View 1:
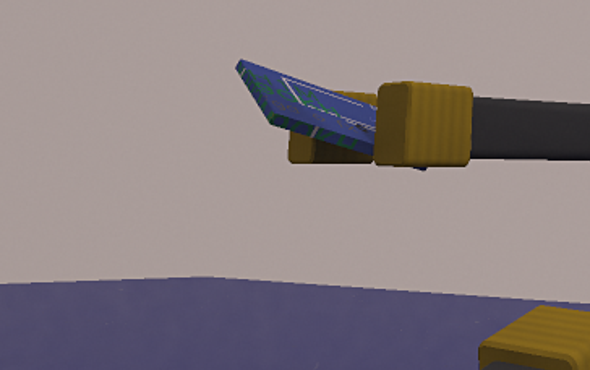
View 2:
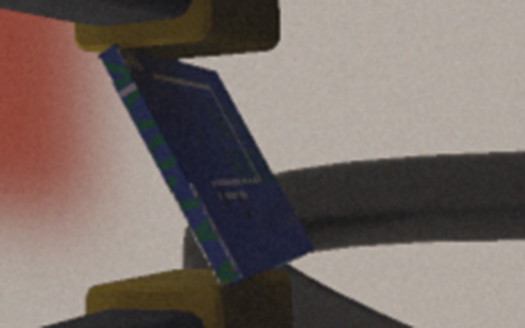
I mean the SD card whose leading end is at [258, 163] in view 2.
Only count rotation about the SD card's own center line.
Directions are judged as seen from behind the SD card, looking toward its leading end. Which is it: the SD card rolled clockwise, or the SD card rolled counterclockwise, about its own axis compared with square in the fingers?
counterclockwise
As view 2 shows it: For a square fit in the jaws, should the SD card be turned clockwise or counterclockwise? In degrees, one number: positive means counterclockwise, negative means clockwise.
-27
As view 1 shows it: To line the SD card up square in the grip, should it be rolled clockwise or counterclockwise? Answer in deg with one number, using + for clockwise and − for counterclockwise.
-27
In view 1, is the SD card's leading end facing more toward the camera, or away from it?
toward
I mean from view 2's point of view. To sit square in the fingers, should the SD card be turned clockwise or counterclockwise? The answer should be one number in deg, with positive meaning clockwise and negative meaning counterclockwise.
27
